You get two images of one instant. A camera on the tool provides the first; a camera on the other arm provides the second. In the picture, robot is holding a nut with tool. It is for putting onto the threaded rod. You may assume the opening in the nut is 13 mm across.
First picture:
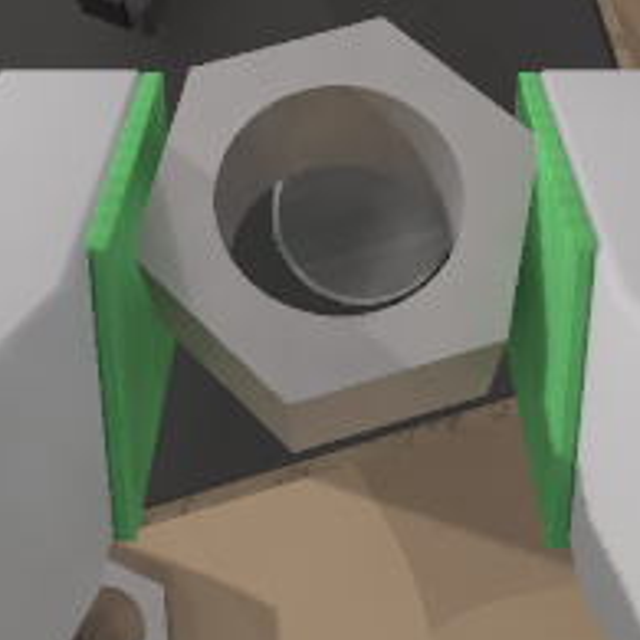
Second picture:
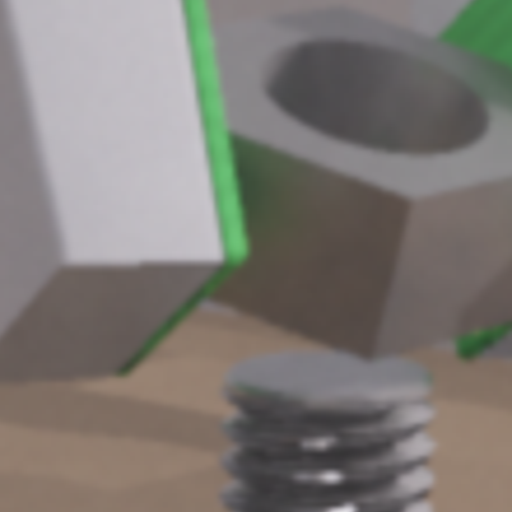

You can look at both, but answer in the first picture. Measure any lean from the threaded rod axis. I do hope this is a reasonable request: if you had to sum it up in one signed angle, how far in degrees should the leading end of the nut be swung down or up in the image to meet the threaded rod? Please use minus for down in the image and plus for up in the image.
+22°

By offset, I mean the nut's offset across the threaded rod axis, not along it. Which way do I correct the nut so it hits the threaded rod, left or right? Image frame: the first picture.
right

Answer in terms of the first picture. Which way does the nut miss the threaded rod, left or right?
left

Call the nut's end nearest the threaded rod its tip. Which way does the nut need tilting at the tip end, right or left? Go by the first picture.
Left

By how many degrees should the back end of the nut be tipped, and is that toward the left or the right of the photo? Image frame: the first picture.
2°, toward the right.

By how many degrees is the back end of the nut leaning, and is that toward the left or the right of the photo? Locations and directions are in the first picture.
2°, toward the left.

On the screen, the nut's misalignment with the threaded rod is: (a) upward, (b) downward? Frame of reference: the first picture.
(b) downward

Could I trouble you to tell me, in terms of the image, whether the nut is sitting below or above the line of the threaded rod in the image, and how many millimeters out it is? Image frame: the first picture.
Below, 3.2 mm
